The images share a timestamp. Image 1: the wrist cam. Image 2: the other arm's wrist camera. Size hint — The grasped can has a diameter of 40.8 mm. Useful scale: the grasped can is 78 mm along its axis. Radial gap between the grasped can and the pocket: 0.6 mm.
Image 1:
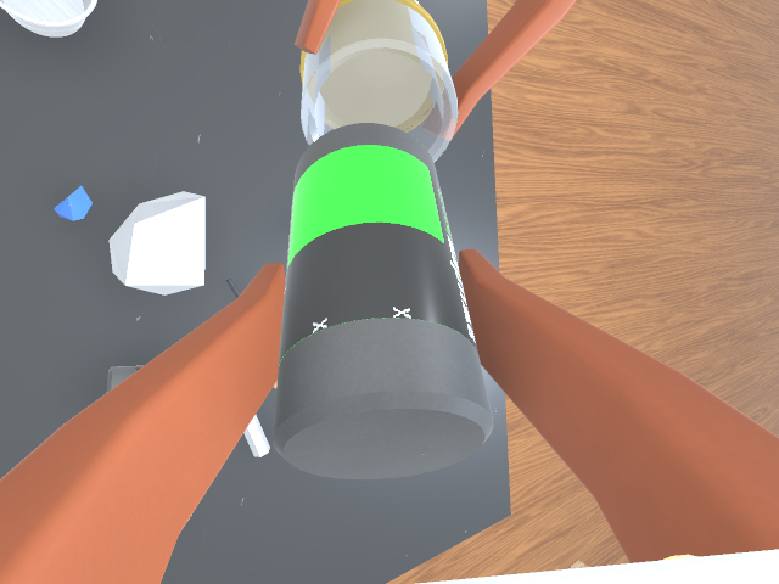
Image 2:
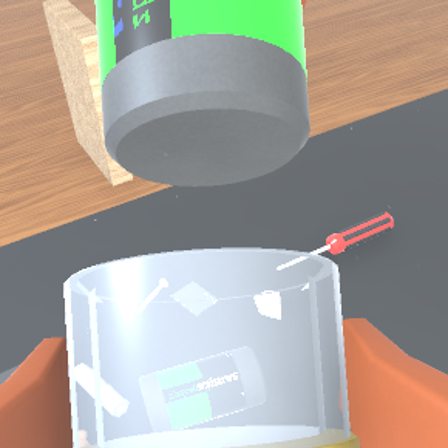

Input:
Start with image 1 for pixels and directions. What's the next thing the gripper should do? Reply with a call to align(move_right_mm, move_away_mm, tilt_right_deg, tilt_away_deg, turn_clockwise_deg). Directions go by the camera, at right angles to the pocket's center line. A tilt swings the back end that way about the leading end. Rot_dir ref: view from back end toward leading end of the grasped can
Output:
align(6.1, -2.7, 0, 0, 0)
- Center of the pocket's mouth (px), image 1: (380, 122)
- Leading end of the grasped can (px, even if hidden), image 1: (366, 183)
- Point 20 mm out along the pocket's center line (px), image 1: (384, 159)
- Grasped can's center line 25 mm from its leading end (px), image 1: (370, 244)
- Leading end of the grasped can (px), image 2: (208, 153)
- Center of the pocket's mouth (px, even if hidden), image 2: (201, 281)
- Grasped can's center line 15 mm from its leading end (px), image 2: (203, 80)
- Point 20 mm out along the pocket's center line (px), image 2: (194, 176)
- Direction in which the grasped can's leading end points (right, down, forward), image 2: [0.07, 1.00, -0.03]
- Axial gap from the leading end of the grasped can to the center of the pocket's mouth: 26.7 mm
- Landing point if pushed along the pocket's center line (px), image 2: (217, 285)
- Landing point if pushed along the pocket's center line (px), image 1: (362, 131)
